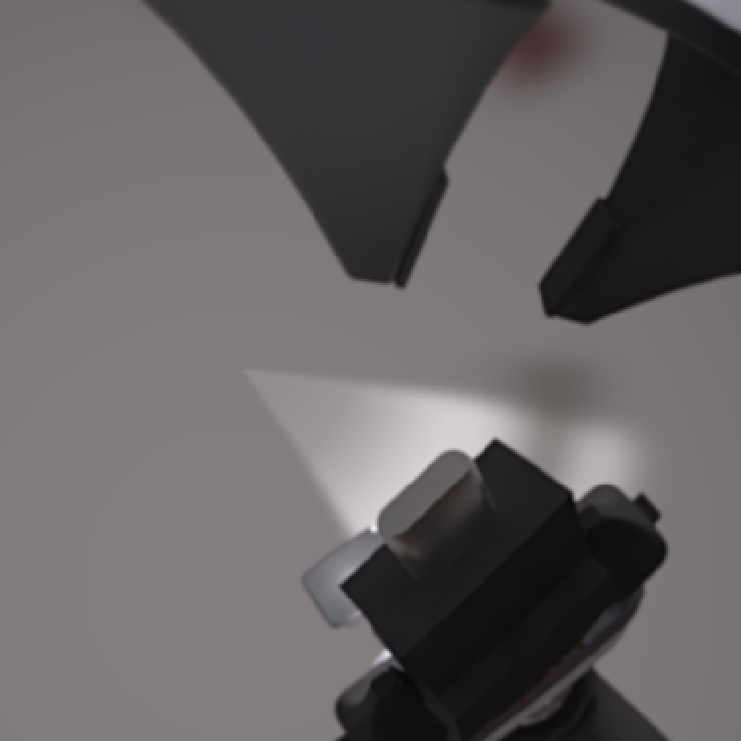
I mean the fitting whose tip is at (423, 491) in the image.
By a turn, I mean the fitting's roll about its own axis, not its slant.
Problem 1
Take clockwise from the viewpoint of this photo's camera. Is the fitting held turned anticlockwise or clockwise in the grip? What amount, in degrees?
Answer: Anticlockwise, 6°
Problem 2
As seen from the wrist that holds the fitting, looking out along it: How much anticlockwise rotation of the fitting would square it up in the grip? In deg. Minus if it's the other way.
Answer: 6
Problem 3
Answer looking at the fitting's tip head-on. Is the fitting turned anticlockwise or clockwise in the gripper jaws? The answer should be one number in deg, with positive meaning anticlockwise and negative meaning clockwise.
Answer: 6
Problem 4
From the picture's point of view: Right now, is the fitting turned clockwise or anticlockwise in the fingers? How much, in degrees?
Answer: Anticlockwise, 6°
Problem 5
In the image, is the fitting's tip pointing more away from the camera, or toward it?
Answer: Toward
